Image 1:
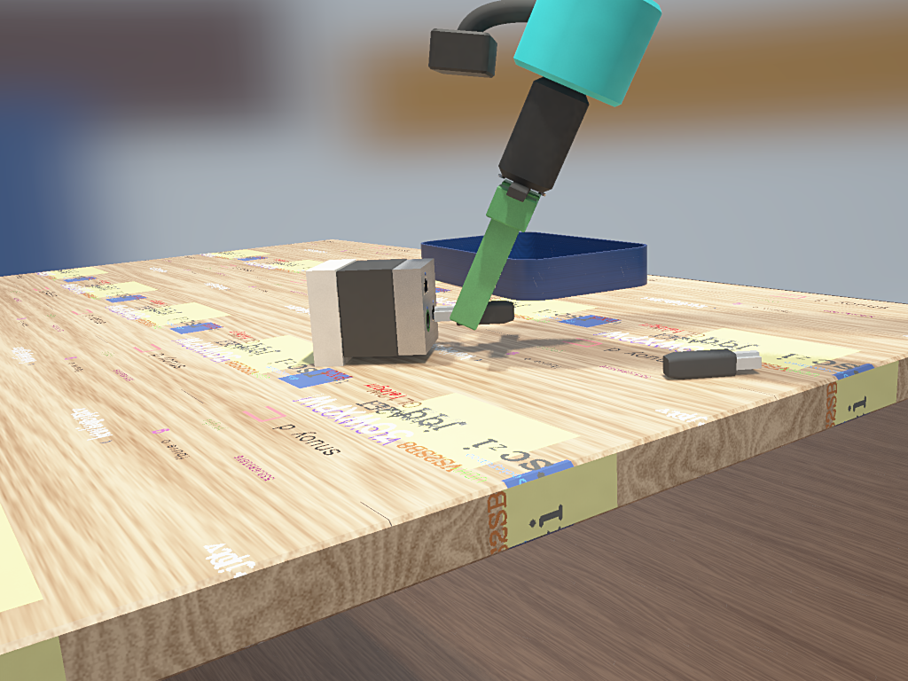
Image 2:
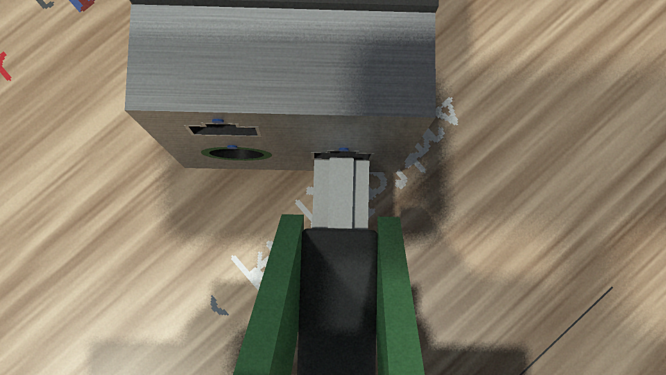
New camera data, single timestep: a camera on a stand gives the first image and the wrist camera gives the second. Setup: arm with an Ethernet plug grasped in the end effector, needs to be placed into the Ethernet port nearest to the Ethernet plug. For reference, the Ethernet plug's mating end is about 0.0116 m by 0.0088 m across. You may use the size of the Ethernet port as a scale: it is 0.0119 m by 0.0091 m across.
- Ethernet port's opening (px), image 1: [433, 313]
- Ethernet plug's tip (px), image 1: [435, 315]
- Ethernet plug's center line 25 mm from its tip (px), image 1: [471, 313]
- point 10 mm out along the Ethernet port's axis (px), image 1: [448, 313]
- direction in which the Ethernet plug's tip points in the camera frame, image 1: [-0.99, 0.04, 0.16]
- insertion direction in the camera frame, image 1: [-0.99, 0.02, 0.15]
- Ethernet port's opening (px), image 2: [342, 156]
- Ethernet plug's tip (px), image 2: [342, 162]
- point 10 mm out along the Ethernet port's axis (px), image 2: [341, 202]
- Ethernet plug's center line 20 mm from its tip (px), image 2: [339, 255]
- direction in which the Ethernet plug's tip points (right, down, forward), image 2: [0.03, -0.99, 0.16]
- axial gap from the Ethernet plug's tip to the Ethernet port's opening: 1.2 mm
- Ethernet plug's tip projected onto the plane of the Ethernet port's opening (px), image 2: [342, 157]
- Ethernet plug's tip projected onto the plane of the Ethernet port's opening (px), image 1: [433, 315]

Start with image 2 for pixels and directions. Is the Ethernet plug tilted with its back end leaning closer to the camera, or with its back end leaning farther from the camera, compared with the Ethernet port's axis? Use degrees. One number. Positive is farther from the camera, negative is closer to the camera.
-1

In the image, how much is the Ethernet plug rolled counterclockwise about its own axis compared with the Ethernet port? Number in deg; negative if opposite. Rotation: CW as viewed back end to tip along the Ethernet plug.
3

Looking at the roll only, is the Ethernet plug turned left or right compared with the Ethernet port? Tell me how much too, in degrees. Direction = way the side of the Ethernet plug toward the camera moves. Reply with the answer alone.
3 degrees left

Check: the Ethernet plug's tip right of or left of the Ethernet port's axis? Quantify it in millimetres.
0.0 mm

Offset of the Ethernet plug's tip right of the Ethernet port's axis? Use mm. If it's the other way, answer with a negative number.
0.0

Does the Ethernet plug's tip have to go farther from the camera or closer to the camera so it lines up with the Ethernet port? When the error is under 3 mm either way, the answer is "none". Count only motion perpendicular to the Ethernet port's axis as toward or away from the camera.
none

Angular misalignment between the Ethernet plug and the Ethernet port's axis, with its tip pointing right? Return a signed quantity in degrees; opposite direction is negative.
1

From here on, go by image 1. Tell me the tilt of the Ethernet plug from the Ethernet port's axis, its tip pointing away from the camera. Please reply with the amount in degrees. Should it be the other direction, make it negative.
1

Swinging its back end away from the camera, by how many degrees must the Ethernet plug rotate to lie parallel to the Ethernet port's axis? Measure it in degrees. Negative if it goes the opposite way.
1
